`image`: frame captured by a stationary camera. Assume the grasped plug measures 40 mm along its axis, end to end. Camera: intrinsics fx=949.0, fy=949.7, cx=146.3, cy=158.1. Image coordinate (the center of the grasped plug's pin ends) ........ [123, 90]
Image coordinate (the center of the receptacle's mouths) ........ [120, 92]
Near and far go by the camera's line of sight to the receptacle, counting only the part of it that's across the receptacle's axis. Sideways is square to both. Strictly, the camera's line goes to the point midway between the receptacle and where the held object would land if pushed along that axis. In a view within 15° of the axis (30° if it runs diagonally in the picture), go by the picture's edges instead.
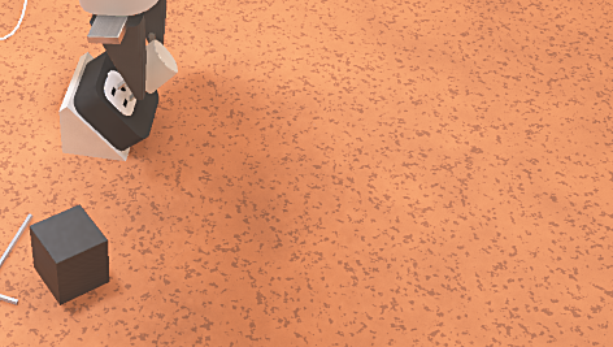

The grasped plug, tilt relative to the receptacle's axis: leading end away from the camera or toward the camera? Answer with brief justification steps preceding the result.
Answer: Leading end at [123, 90]
30 mm back along its center line: [155, 64]
If it were straight, that would be at [153, 71]
The difference has a component of 6.2 px away from the camera
At about 0.73 px/mm, that's 6.2 / 0.73 = 8.5 mm
Its rear end leans asin(8.5 / 30) = 16° that way, so its leading end points toward the camera
So: Toward
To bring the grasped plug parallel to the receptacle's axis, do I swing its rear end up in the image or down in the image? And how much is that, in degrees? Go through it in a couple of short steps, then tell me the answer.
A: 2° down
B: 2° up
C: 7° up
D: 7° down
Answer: Leading end at [123, 90]
30 mm back along its center line: [155, 64]
If it were straight, that would be at [153, 71]
The difference has a component of 5.1 px up in the image
At about 1.42 px/mm, that's 5.1 / 1.42 = 3.6 mm
Its rear end leans asin(3.6 / 30) = 7° that way, so its leading end points down in the image
So: D
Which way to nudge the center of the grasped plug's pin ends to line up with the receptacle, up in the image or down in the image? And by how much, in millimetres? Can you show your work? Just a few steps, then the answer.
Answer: Leading end at [123, 90], receptacle at [120, 92]
Gap along the axis ≈ 2.5 mm
Pushed straight in, it lands at [120, 91]
Its miss has a component of 1.1 px up in the image
Scale that way ≈ 1.39 px/mm
Offset = 1.1 / 1.39 = 0.8 mm
So: Down, 0.8 mm
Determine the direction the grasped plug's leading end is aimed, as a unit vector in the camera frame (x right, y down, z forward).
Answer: [-0.76, 0.58, 0.31]
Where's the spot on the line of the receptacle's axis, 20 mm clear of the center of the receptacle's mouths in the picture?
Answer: [141, 80]
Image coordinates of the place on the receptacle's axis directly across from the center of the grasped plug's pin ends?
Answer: [123, 91]
